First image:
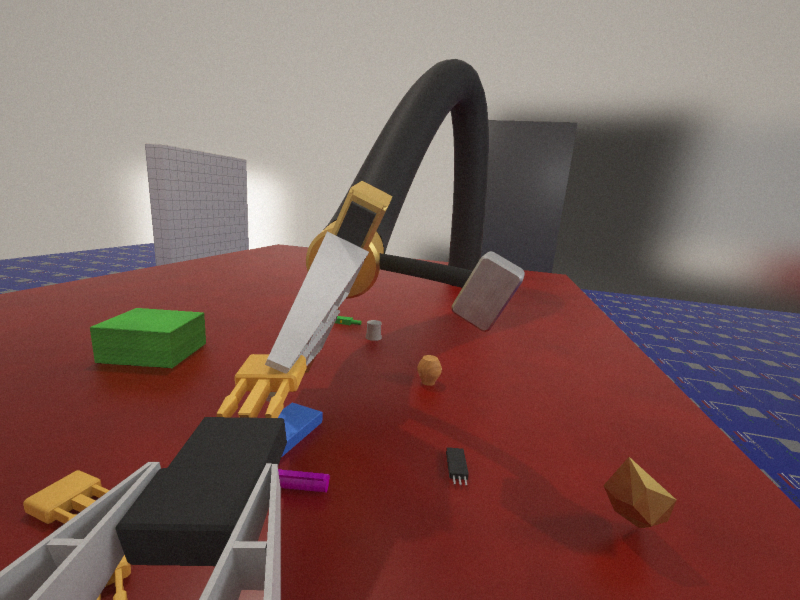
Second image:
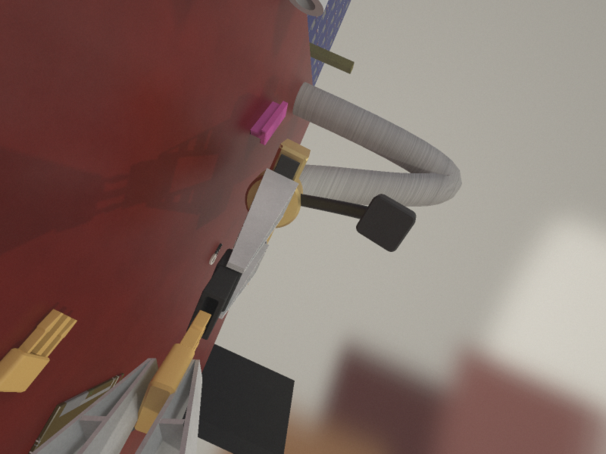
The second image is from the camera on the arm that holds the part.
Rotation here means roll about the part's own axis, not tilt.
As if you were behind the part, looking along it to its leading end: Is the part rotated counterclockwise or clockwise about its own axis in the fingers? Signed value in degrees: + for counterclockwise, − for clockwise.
-26
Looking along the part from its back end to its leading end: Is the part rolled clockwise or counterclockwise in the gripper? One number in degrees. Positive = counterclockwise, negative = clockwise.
-26
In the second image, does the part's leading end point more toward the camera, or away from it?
Away
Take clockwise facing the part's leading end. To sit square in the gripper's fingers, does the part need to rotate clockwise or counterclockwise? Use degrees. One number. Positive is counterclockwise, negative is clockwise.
-26
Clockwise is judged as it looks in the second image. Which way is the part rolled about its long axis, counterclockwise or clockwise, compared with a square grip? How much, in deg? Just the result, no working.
26 degrees clockwise
